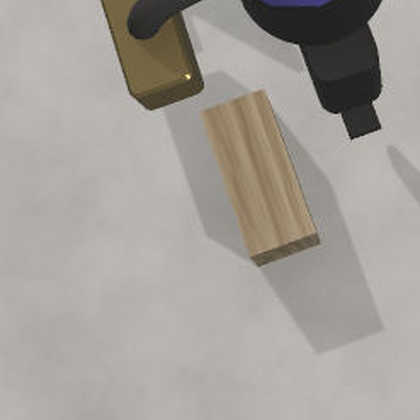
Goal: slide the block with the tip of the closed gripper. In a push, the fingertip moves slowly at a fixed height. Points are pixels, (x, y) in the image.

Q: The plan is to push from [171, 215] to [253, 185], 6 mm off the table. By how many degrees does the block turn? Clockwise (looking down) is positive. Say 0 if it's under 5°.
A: 0
